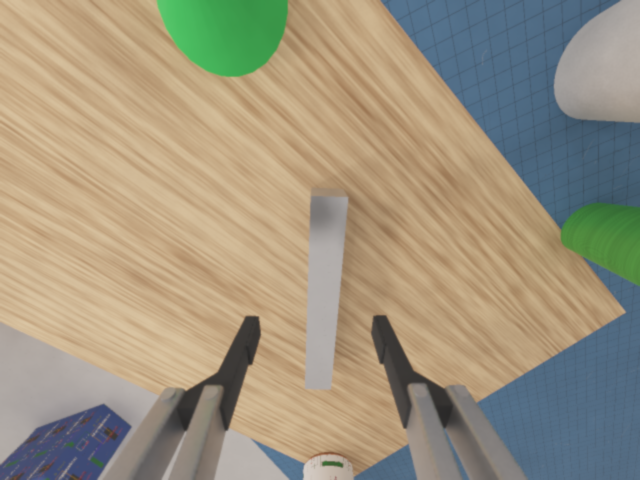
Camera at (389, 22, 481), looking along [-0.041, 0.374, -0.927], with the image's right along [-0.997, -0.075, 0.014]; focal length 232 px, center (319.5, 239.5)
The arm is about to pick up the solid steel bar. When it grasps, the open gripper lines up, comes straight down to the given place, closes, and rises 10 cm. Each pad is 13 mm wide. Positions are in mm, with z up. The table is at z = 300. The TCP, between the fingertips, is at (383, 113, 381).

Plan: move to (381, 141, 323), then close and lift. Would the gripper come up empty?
No.
